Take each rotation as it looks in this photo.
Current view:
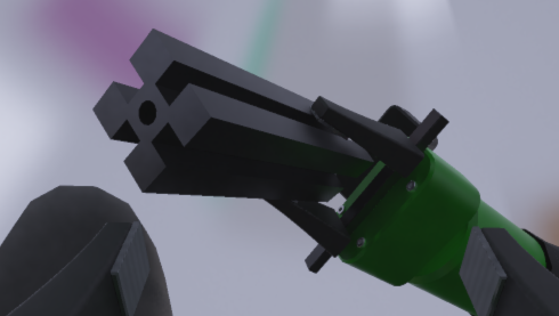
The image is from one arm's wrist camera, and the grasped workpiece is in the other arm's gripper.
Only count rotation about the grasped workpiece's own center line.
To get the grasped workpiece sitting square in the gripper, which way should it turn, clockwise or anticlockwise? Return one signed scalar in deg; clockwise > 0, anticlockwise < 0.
-10.5

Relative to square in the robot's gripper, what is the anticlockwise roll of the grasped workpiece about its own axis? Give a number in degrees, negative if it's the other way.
-10.5

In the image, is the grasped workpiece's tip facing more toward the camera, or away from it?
Toward
